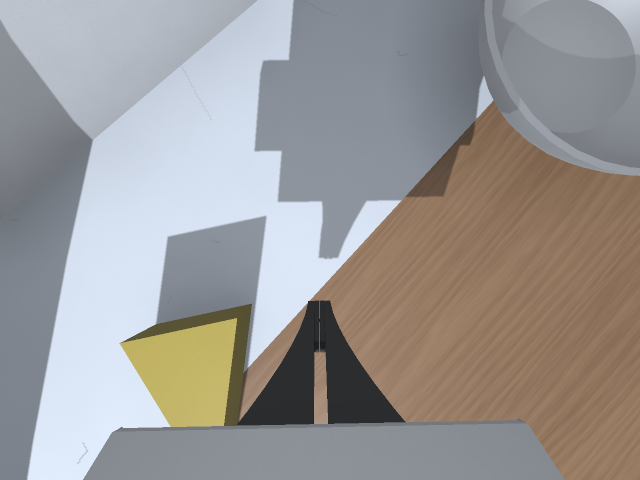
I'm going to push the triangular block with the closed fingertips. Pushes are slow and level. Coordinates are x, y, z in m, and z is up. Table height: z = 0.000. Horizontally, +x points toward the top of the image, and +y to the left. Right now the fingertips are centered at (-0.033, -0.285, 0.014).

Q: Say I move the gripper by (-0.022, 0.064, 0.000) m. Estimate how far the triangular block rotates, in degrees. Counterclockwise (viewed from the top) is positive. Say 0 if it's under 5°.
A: 39

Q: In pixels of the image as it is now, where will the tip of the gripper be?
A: (180, 353)

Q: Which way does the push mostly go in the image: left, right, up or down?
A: left
